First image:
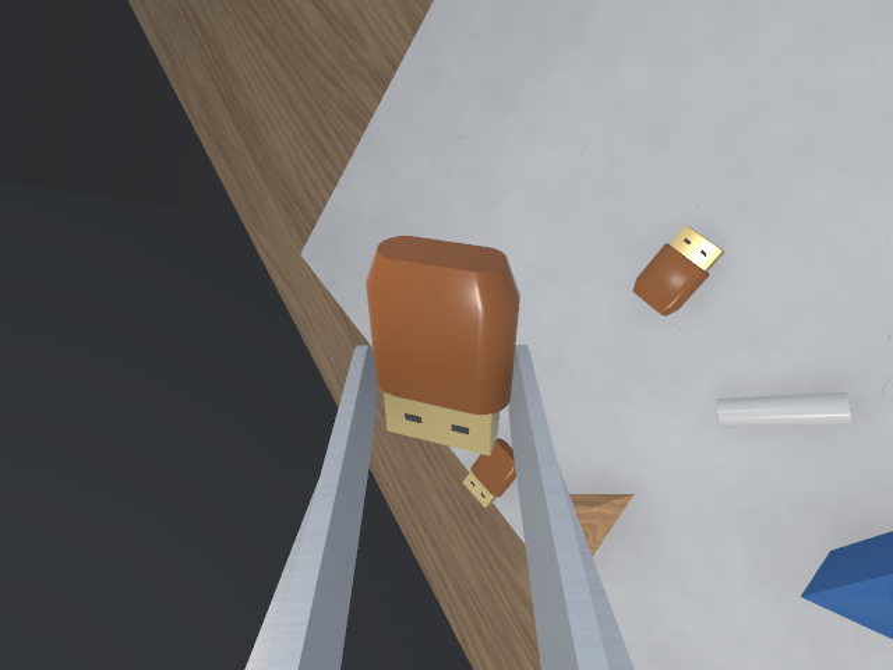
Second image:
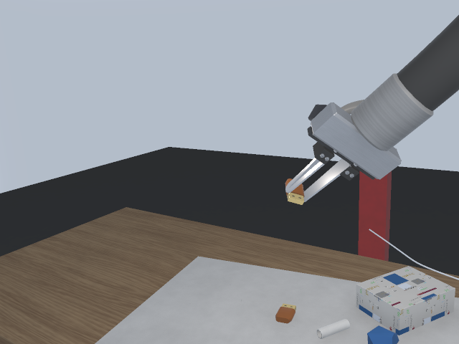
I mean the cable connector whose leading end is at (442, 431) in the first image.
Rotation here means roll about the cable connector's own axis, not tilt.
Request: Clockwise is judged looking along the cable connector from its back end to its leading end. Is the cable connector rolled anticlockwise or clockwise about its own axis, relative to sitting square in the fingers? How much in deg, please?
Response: Clockwise, 18 deg

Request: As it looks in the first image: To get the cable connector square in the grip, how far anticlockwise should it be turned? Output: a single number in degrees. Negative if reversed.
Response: 18

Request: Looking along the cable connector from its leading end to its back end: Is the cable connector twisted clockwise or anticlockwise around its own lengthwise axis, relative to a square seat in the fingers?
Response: Anticlockwise
